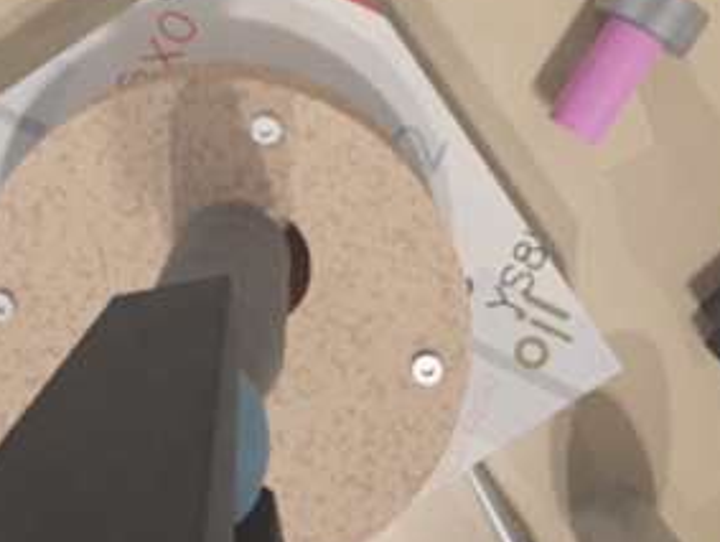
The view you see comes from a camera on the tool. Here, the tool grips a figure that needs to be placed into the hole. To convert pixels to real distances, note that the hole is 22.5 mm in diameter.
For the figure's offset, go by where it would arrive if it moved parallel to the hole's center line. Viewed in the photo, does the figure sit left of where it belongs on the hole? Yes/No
Yes
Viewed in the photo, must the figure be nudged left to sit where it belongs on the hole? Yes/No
No
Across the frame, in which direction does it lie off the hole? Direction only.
left
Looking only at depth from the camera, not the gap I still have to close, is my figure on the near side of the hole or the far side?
It's on the near side.
